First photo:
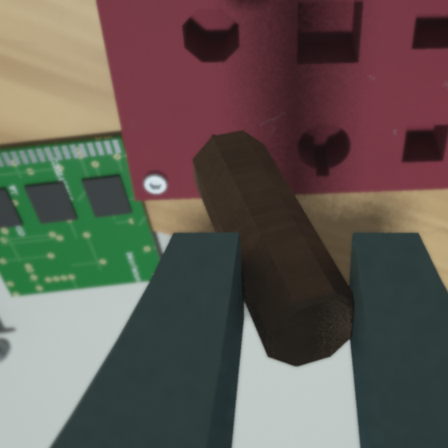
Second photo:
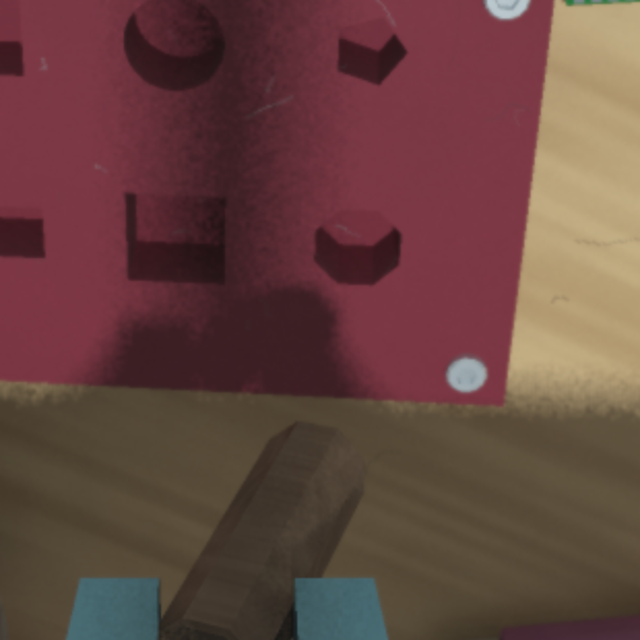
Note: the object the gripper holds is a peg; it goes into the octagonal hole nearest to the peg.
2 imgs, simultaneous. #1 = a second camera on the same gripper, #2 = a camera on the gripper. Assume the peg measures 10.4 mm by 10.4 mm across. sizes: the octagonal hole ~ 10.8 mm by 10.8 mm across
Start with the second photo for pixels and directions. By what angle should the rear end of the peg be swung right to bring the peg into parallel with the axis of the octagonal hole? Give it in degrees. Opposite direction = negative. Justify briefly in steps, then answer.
Tip at (318, 463)
20 mm back along its center line: (253, 580)
If it were straight, that would be at (311, 590)
The difference has a component of 58.6 px left
At about 10.66 px/mm, that's 58.6 / 10.66 = 5.5 mm
Its rear end leans asin(5.5 / 20) = 16° that way, so its tip points right
=> +16
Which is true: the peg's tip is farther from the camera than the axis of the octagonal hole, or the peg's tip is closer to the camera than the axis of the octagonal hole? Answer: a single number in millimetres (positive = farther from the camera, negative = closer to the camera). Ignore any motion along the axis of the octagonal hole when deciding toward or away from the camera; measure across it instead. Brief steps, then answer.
The second photo: tip at (318, 463), octagonal hole at (357, 247)
The first photo: tip at (229, 162), octagonal hole at (211, 36)
Let g be the gap along the axis, d the offset away from the second photo's camera, and s the offset to the right in the second photo
s ≈ -3.6 mm
In the second photo it looks 22.3 mm out along the axis: 0.49 g + 0.87 d + 0.02 s = 22.3
In the first photo it looks 16.7 mm out along the axis: 0.4 g - 0.91 d + 0.14 s = 16.7
Solving: g = 44.5 mm, d = 0.7 mm
=> +0.7
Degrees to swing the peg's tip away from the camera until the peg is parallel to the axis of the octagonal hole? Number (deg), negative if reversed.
-1
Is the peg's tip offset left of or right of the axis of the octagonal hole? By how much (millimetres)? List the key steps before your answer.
Tip at (318, 463), octagonal hole at (357, 247)
Gap along the axis ≈ 44.6 mm
Pushed straight in, it lands at (328, 252)
Its miss has a component of 28.9 px left
Scale that way ≈ 7.95 px/mm
Offset = 28.9 / 7.95 = 3.6 mm
=> 3.6 mm left
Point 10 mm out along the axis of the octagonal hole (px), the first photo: (210, 59)
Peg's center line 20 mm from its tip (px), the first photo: (274, 253)
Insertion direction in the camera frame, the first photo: [-0.08, -0.66, 0.75]
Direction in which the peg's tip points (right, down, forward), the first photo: [-0.35, -0.63, 0.70]
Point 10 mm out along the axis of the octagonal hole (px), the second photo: (356, 288)
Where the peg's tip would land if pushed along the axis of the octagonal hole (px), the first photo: (229, 31)
